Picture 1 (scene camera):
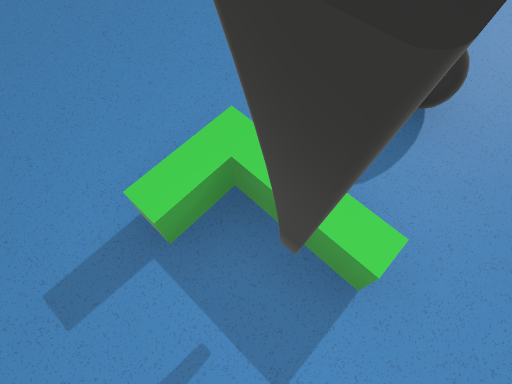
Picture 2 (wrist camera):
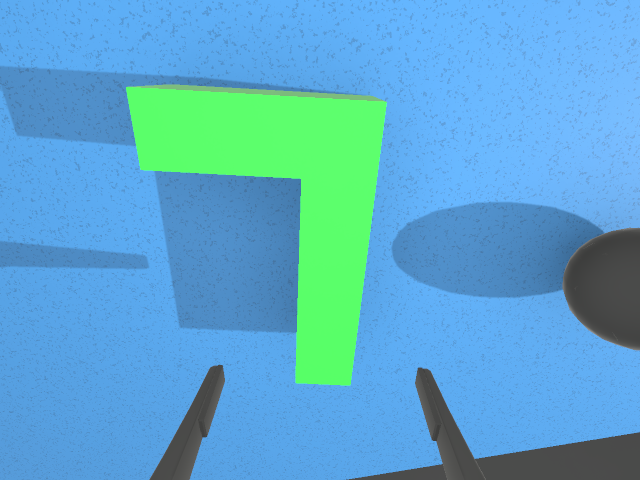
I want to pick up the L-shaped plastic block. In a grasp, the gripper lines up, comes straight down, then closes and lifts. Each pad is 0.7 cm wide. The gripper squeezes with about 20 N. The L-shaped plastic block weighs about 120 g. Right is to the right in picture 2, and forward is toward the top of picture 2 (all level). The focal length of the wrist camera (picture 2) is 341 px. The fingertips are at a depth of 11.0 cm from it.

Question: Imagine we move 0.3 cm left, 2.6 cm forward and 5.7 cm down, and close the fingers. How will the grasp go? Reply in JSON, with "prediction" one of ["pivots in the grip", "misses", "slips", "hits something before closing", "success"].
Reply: {"prediction": "success"}

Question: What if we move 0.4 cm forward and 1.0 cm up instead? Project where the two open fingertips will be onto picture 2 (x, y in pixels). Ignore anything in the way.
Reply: [214, 389] and [425, 392]

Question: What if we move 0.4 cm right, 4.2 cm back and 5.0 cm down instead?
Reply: [268, 354] and [390, 356]
